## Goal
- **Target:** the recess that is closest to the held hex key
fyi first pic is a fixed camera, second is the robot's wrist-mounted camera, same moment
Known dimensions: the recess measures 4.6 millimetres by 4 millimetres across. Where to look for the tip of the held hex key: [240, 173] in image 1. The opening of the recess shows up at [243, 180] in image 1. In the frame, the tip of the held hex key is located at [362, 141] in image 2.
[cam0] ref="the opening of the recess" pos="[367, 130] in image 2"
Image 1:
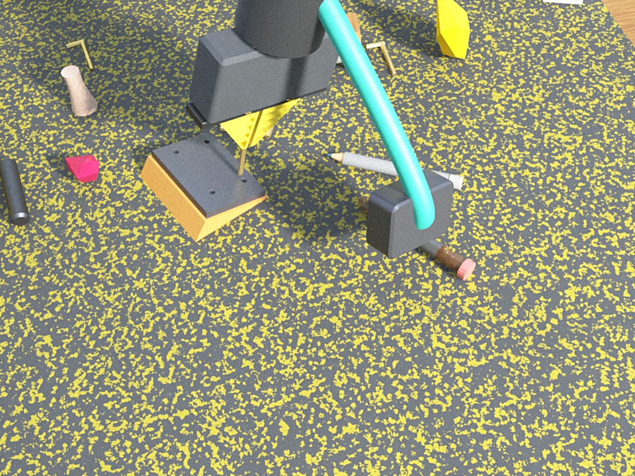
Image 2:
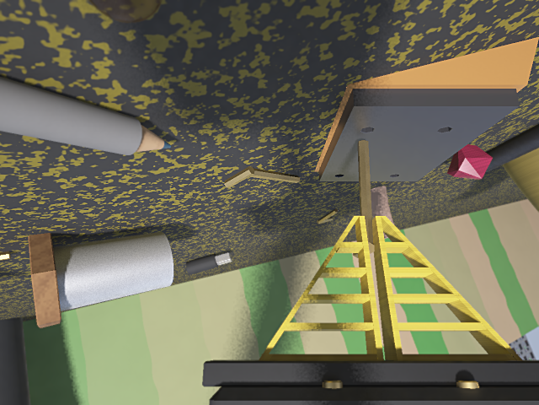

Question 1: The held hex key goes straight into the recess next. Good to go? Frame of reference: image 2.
Not yet. Shift the held hex key 1.9 mm right and 5.0 mm towards the camera. Then slide it straight in.
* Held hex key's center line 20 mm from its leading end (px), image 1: [243, 152]
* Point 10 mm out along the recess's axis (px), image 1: [244, 169]
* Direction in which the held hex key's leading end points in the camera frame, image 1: [-0.19, 0.70, 0.69]
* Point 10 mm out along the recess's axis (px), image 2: [369, 157]
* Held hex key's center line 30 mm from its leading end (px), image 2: [366, 223]
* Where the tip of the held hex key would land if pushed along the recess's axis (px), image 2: [362, 136]
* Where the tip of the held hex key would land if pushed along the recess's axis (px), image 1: [239, 175]
